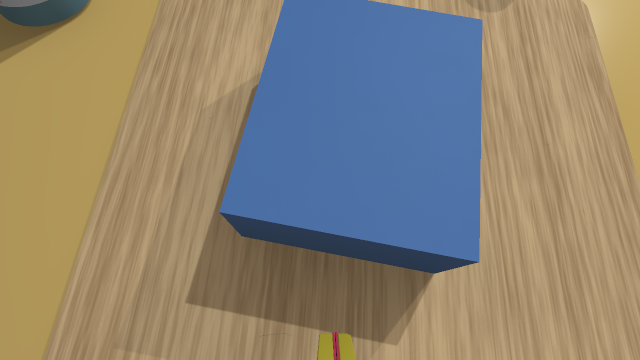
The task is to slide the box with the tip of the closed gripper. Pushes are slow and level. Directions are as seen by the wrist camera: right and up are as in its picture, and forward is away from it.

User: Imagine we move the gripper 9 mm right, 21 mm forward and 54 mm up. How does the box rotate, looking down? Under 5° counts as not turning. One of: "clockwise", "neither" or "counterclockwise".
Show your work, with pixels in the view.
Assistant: The push goes from [334, 339] to [353, 185].
In the view, it goes mostly up.
The center of mass is at [360, 129]. Projected to the push's height, it's at [366, 109].
The push's line passes through the center of mass.
Pushing up, through the center of mass, slides it with almost no turn.
Answer: neither

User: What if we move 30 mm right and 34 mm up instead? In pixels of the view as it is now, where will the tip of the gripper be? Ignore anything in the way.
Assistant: [419, 243]

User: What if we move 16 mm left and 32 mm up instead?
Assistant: [288, 248]

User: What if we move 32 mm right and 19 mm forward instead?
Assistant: [409, 317]

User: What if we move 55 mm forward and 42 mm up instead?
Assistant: [329, 208]

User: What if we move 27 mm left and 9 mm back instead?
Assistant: [252, 352]

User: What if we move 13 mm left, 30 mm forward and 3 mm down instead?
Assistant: [301, 313]

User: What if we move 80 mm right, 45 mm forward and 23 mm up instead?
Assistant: [494, 248]

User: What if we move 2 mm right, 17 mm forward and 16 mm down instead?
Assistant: [338, 359]
